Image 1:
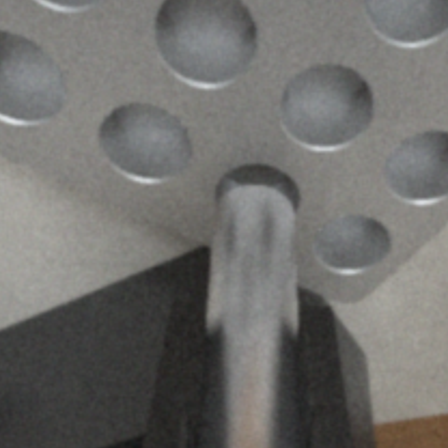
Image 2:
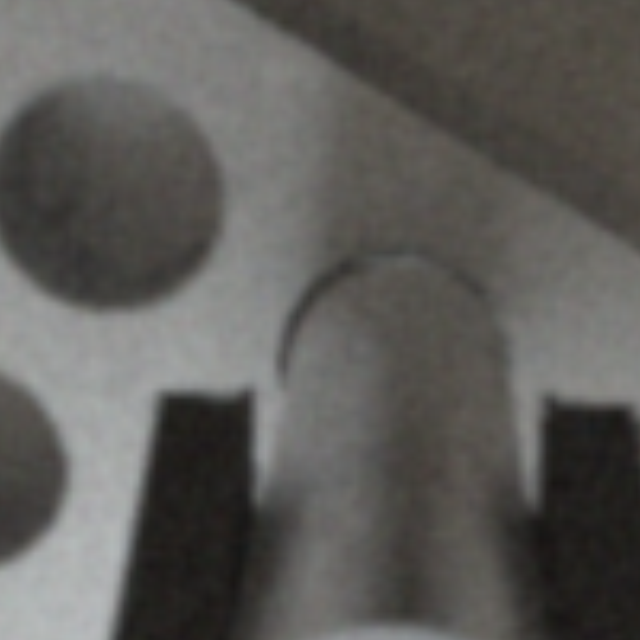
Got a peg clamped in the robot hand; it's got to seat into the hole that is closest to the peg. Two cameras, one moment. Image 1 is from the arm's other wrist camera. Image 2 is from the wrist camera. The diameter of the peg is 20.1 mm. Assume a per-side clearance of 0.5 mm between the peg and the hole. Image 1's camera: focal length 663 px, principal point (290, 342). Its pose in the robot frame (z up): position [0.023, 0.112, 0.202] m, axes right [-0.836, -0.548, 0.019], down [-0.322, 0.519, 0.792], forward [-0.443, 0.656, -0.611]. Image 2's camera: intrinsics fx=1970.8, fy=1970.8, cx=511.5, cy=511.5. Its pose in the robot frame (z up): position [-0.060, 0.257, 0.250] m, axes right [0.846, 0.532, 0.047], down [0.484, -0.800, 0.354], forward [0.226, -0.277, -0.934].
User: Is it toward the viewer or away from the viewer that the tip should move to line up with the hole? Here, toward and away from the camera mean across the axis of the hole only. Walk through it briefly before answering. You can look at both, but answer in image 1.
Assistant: Image 1: tip at (254, 216), hole at (257, 199)
Image 2: tip at (399, 371), hole at (393, 364)
Let g be the gap along the axis, d the offset away from image 1's camera, and s the offset to the right in image 1
s ≈ -0.5 mm
In image 1 it looks 4.3 mm out along the axis: 0.65 g + 0.76 d = 4.3
In image 2 it looks 0.6 mm out along the axis: 0.28 g - 0.96 d + 0.01 s = 0.6
Solving: g = 5.5 mm, d = 1.0 mm
Answer: Toward
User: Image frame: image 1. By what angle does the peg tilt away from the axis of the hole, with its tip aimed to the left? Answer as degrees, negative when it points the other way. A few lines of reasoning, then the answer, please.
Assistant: Tip at (254, 216)
50 mm back along its center line: (251, 379)
If it were straight, that would be at (251, 379)
The difference has a component of 0.0 px to the right
At about 4.82 px/mm, that's 0.0 / 4.82 = 0.0 mm
Its tail end leans asin(0.0 / 50) = 0° that way
Answer: 0
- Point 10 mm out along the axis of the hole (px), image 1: (256, 226)
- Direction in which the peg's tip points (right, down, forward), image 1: [-0.02, -0.79, 0.61]
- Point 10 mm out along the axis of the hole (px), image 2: (392, 396)
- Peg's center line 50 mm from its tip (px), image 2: (394, 580)
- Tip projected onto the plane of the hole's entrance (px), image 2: (399, 355)
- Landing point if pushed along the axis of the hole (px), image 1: (254, 202)
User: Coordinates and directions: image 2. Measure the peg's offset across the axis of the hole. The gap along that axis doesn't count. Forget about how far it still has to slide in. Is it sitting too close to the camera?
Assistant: Yes
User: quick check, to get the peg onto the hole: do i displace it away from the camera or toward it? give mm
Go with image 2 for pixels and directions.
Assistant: away from the camera, 1.0 mm
